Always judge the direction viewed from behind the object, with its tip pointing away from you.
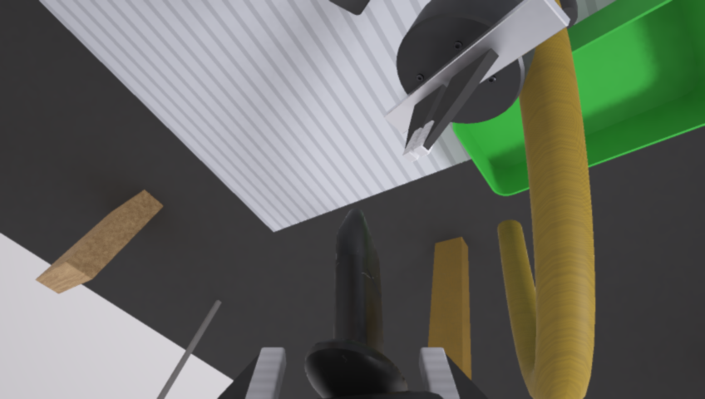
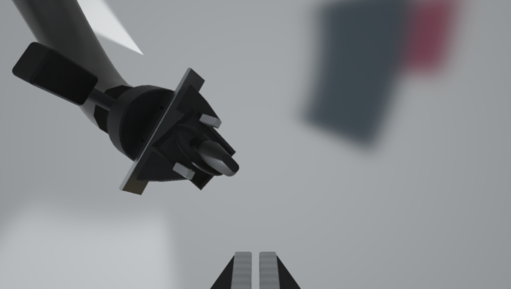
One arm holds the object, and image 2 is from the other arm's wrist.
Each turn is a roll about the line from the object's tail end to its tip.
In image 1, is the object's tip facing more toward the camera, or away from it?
Away
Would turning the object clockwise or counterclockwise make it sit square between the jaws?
Clockwise
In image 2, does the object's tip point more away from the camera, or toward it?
Toward
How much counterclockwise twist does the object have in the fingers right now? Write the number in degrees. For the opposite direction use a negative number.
17
